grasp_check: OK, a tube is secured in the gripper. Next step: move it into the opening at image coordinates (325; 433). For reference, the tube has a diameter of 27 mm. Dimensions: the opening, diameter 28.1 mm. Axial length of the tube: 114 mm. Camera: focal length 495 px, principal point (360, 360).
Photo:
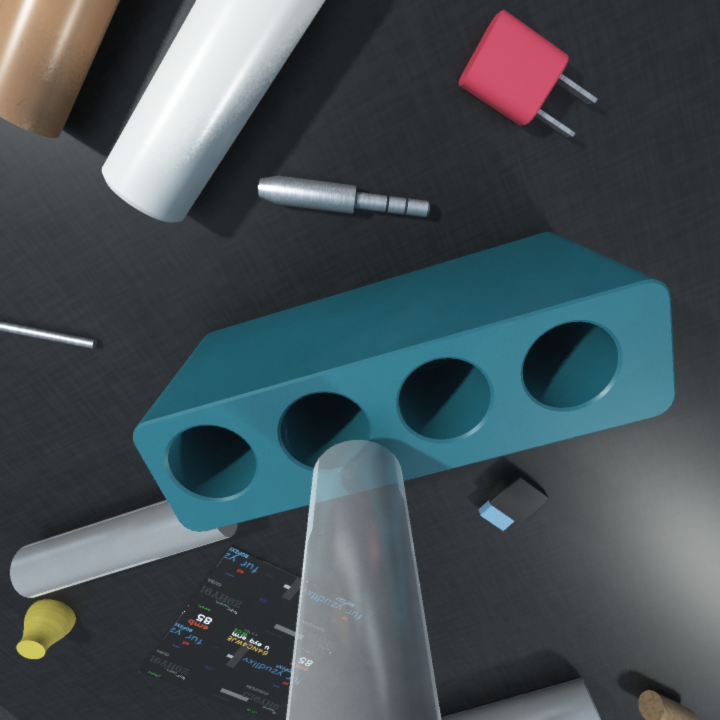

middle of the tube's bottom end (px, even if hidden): (357, 475)
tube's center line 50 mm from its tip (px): (361, 621)
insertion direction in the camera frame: [-0.01, -0.40, 0.92]
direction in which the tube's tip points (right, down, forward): [-0.02, -0.40, 0.92]
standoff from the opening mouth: 0.0083 m
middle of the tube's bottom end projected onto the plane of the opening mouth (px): (357, 459)
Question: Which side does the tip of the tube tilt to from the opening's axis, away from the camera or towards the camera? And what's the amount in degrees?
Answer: 0 degrees
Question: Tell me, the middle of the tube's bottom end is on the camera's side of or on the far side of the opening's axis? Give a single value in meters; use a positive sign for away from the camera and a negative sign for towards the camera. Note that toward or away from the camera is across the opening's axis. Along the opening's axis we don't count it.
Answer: 0.0093
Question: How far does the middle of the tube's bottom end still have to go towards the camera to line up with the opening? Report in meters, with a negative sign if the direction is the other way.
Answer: 0.0093
